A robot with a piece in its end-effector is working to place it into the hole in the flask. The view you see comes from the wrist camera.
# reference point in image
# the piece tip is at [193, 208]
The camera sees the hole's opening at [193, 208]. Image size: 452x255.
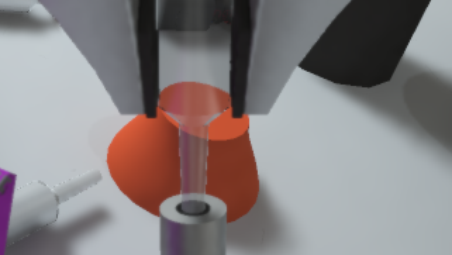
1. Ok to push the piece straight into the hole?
Yes. It's lined up and straight, so push it straight in.
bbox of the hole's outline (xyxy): [175, 200, 210, 216]
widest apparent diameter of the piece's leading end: 23 px
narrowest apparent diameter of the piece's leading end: 11 px
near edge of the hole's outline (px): [193, 216]
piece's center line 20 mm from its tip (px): [194, 90]
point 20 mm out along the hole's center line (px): [193, 90]
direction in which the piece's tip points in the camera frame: [-0.01, 0.93, 0.36]
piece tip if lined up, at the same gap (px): [193, 207]
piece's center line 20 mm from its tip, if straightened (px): [193, 90]
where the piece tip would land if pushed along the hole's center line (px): [193, 209]
